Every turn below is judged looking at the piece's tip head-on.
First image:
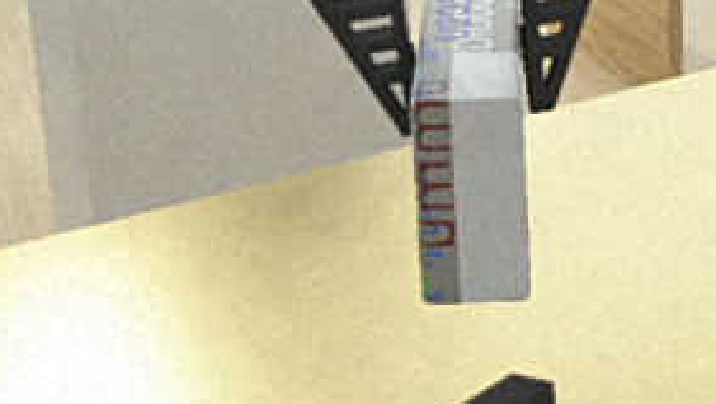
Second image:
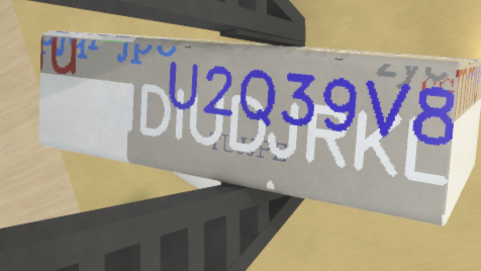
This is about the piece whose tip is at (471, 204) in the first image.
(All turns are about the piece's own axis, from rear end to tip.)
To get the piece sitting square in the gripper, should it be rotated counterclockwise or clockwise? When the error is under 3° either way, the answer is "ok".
counterclockwise
